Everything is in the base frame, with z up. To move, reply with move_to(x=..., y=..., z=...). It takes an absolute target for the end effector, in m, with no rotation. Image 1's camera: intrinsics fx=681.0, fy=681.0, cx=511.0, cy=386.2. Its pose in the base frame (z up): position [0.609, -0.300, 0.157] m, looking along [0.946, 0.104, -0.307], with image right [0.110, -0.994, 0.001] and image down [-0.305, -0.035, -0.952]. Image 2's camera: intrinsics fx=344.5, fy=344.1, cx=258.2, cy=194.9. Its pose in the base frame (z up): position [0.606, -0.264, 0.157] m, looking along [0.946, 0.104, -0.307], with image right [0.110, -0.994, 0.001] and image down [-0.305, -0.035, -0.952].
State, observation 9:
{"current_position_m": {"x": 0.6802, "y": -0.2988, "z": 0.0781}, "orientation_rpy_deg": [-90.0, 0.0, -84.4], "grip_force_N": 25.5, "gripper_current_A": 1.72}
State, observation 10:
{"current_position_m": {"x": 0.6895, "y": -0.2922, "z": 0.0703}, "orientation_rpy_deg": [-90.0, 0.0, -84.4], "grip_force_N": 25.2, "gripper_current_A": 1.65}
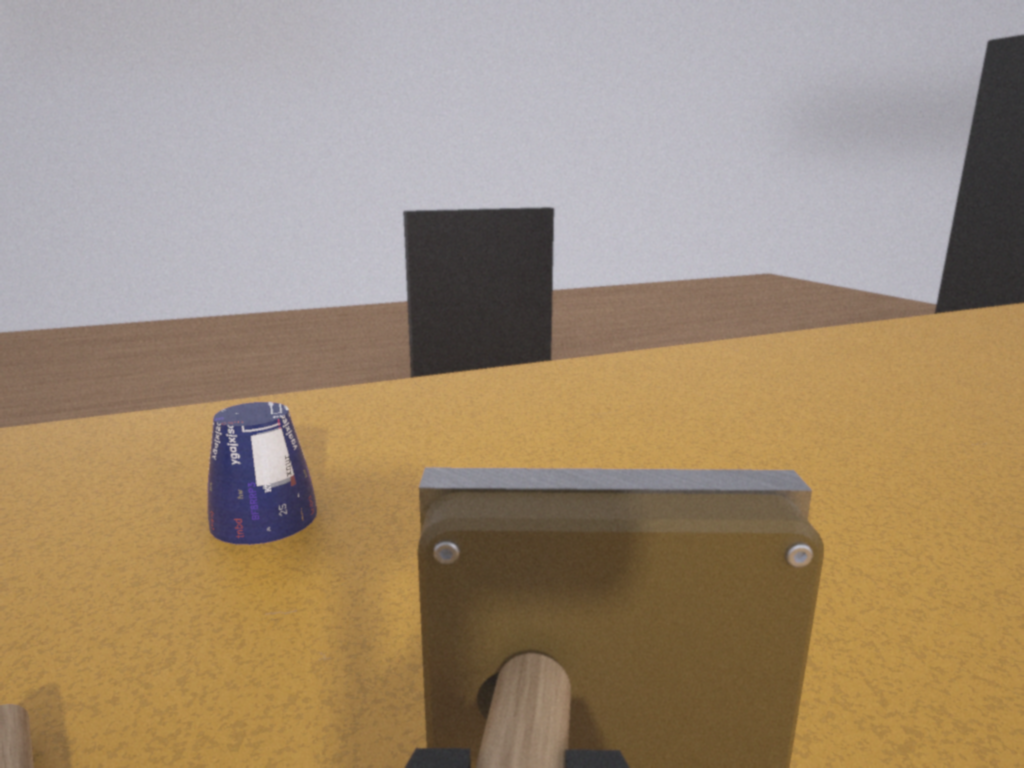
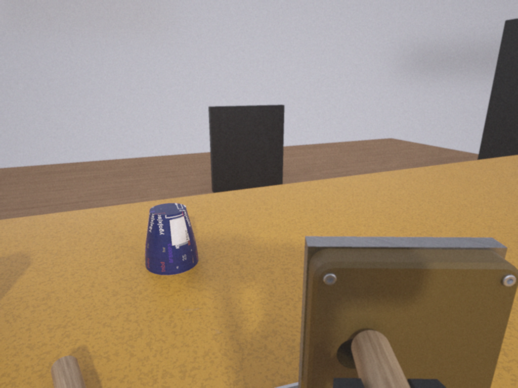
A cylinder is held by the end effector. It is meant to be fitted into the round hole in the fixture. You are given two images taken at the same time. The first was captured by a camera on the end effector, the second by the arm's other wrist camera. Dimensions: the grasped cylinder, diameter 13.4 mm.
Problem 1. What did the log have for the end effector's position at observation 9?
{"x": 0.6802, "y": -0.2988, "z": 0.0781}
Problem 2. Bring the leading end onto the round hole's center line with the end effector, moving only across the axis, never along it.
move_to(x=0.6892, y=-0.2887, z=0.0634)
